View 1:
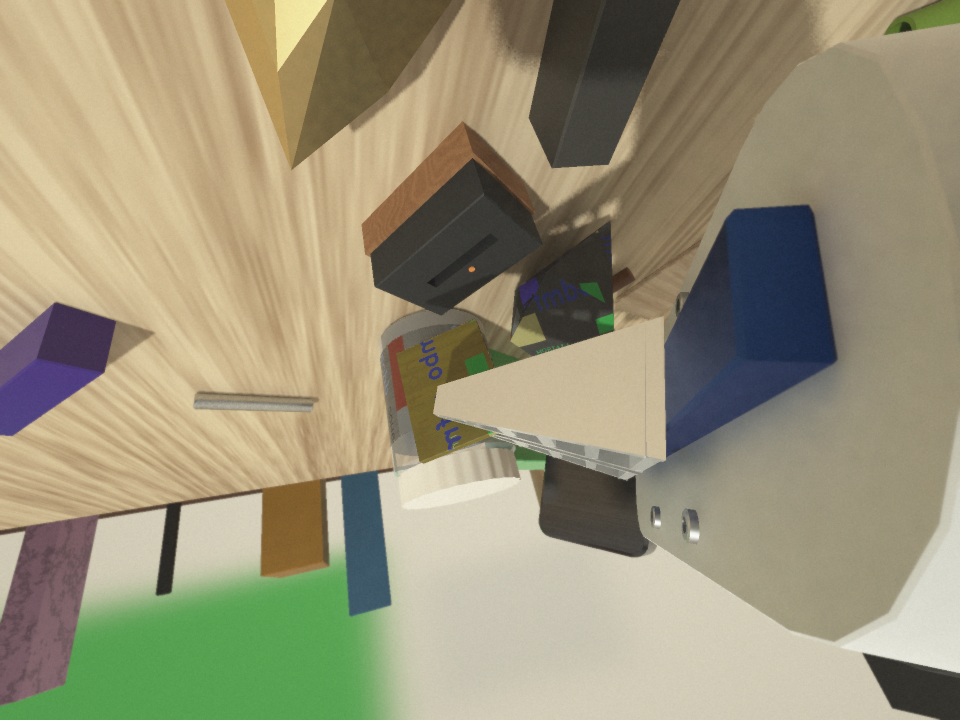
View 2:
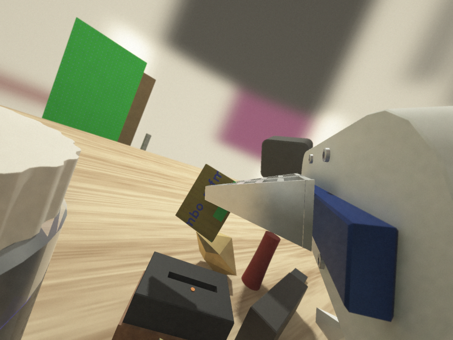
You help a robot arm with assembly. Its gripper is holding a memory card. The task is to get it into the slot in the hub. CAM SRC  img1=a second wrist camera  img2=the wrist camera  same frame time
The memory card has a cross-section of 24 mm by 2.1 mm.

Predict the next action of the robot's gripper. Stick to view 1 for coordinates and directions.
Tilt the memory card's back end 4° left and 7° away from the camera, pivoting on its leading end. Turn it 24° counterclockwise, as seen from its back end. Move the memory card 12 mm right. Then push it straight in.
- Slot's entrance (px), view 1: (461, 262)
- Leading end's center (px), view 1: (436, 337)
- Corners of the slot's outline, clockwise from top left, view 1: (426, 283), (490, 233), (498, 239), (436, 287)
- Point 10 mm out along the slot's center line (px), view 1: (468, 288)
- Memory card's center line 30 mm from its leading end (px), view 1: (465, 436)
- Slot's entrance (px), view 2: (193, 282)
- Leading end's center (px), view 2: (193, 228)
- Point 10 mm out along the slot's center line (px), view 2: (201, 264)
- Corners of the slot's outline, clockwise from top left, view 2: (169, 271), (216, 286), (217, 292), (167, 277)
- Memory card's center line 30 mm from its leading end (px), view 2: (223, 178)
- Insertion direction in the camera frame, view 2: [-0.40, 0.91, 0.08]
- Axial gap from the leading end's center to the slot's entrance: 23 mm
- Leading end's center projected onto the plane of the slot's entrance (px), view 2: (176, 267)
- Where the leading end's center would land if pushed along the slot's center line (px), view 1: (423, 272)
